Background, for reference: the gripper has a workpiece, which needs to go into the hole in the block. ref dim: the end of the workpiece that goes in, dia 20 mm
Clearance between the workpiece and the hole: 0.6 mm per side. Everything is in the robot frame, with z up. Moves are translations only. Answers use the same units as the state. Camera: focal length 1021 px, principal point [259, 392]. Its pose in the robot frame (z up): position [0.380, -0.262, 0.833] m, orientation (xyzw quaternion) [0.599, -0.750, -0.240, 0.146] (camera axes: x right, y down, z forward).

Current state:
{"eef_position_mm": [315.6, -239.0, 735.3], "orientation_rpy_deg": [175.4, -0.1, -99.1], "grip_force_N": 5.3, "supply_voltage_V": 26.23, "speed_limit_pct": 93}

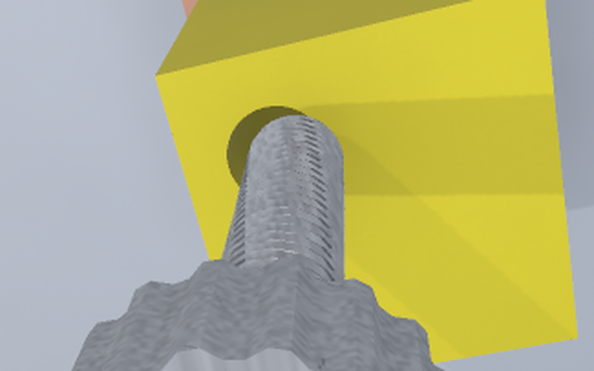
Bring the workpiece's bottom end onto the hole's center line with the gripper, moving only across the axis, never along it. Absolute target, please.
[315.6, -234.8, 735.3]
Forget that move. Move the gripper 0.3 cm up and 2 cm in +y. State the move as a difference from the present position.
[0.0, 20.0, 3.0]
